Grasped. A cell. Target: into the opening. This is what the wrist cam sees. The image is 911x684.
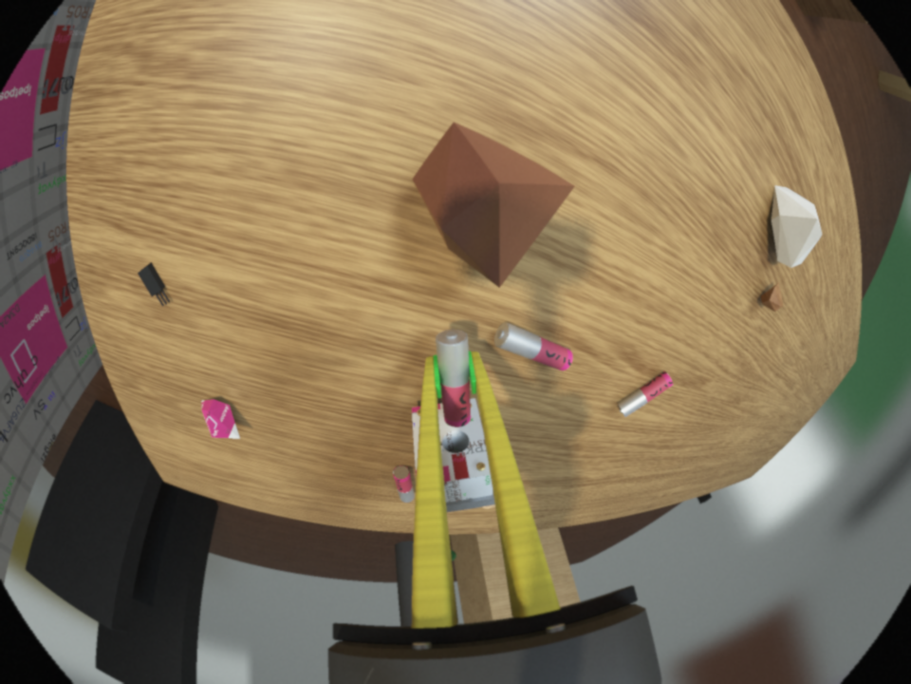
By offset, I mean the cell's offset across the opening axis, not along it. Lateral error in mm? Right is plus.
2.6 mm
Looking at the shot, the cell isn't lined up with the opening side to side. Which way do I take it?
Left
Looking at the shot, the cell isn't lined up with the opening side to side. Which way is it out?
Right
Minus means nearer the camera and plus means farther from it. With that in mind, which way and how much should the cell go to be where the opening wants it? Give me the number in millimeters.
-4.1 mm
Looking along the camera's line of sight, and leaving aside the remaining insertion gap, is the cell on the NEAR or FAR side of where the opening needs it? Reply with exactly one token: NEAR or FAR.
FAR
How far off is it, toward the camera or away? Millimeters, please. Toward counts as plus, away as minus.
-4.1 mm
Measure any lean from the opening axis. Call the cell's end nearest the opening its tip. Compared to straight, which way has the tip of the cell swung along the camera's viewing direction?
Toward the camera
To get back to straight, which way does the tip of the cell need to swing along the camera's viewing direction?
Away from the camera
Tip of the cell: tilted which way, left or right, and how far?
1.8° to the left
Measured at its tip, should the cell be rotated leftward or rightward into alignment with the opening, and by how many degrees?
Rightward, 1.8°
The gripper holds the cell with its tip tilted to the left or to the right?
The tip is tilted to the left.
